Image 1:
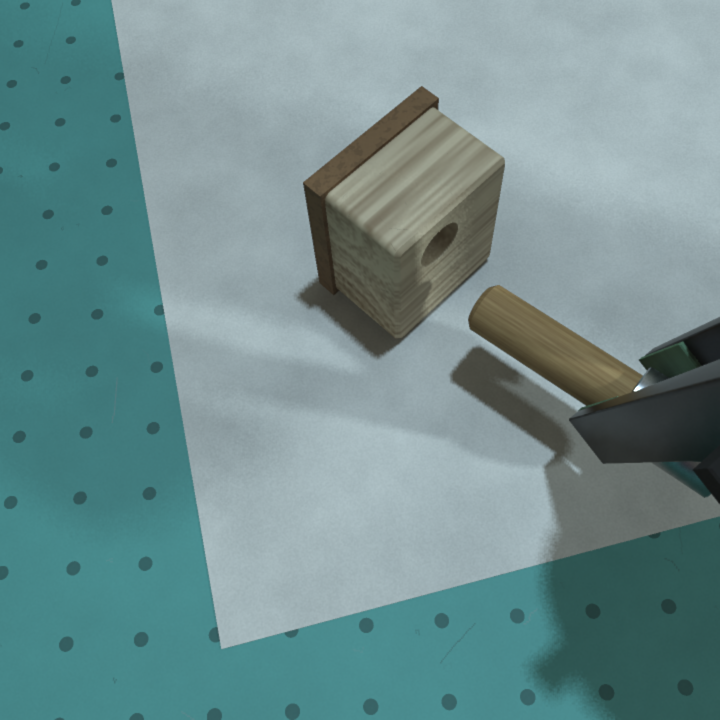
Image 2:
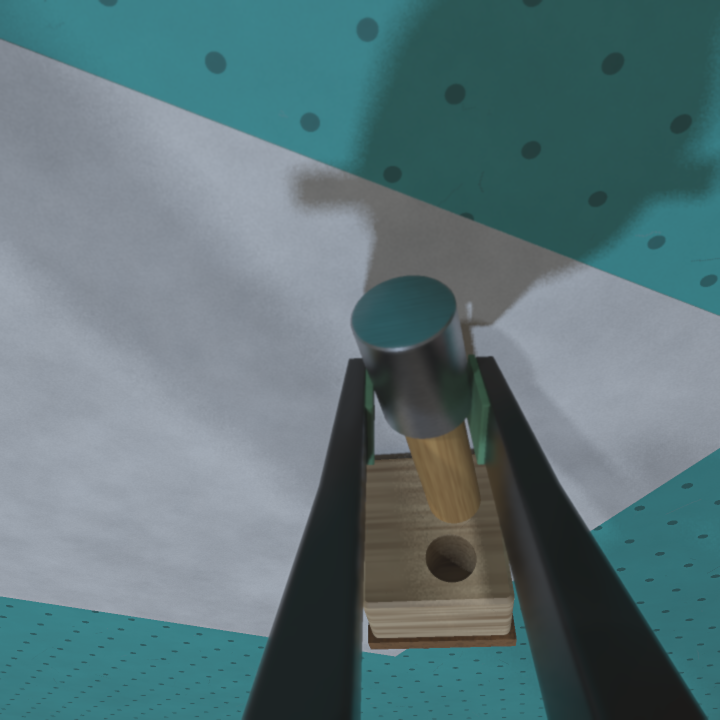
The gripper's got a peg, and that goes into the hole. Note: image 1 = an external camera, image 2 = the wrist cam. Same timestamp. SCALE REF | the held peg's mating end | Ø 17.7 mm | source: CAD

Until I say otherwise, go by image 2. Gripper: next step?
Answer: Tilt the peg's rear end 6° to the right, pivoting on its tip. Shift the peg 2.5 mm to the left and 10.1 mm toward the viewer. Then push it straight in.
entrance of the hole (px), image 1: [439, 245]
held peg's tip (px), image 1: [480, 304]
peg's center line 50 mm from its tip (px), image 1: [610, 388]
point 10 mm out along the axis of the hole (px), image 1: [462, 262]
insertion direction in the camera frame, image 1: [-0.71, -0.62, 0.34]
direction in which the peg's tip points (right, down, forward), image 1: [-0.78, -0.54, 0.31]
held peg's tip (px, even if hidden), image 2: [455, 502]
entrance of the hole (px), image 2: [450, 557]
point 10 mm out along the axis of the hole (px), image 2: [449, 545]
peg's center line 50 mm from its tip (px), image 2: [431, 415]
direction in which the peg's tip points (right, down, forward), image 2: [0.26, 0.65, 0.72]
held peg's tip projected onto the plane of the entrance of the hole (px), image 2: [456, 531]
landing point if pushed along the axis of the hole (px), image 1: [432, 266]
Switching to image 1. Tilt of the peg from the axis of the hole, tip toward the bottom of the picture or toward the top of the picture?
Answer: down
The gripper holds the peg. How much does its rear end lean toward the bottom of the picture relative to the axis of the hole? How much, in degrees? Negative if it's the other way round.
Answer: -6
